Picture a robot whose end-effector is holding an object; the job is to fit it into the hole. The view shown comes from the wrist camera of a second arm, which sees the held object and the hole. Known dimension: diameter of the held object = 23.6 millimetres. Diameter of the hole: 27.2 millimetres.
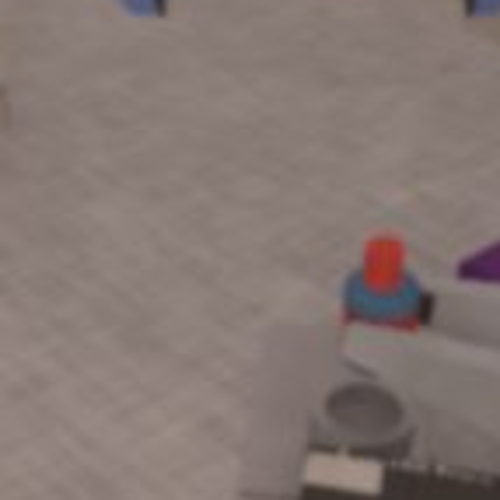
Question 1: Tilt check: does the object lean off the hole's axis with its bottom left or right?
Right

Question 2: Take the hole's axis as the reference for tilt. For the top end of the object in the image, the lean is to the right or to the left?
left

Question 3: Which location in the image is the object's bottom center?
(376, 358)

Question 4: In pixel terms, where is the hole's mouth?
(364, 407)

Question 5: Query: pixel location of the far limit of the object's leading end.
(379, 341)

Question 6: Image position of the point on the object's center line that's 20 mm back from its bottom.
(380, 307)

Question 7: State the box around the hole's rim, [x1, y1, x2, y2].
[325, 382, 403, 434]

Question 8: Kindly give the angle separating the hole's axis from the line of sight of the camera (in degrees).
50

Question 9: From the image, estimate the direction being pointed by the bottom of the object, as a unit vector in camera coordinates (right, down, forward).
[0.00, 0.71, 0.70]

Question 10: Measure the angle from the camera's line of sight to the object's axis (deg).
52

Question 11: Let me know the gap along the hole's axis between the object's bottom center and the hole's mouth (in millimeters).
20.6

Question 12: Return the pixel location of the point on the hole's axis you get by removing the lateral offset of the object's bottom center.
(372, 359)

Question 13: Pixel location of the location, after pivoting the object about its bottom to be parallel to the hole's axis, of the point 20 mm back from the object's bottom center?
(385, 307)

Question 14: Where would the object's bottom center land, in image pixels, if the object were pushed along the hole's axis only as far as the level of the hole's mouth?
(369, 406)
